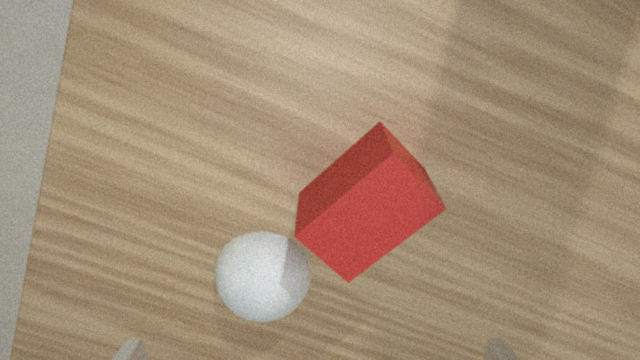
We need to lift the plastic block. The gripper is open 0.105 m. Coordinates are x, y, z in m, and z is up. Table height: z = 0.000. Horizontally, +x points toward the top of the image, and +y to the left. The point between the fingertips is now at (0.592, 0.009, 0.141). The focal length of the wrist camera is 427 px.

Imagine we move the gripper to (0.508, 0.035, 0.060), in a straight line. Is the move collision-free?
Yes

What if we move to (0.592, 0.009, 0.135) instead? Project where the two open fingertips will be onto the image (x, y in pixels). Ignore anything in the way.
(154, 340) and (476, 339)

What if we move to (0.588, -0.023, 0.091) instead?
(269, 270) and (518, 269)

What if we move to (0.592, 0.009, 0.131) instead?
(158, 332) and (473, 331)
